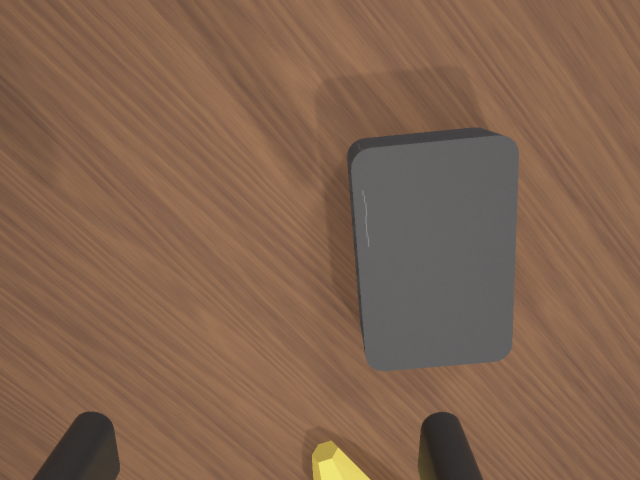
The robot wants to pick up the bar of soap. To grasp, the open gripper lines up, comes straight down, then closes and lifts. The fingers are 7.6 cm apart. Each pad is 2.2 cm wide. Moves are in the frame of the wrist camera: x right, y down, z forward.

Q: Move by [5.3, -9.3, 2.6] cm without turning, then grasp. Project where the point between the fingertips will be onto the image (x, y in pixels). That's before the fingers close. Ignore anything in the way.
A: [449, 107]

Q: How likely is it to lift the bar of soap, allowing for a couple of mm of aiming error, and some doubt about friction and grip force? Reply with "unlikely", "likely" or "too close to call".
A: unlikely

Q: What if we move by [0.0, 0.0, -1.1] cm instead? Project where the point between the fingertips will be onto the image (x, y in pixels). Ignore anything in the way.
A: [264, 462]

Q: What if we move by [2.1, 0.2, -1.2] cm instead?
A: [354, 475]

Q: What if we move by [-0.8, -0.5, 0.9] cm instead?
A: [244, 409]

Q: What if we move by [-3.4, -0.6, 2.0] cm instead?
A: [161, 394]

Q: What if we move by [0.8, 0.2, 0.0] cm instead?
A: [300, 450]
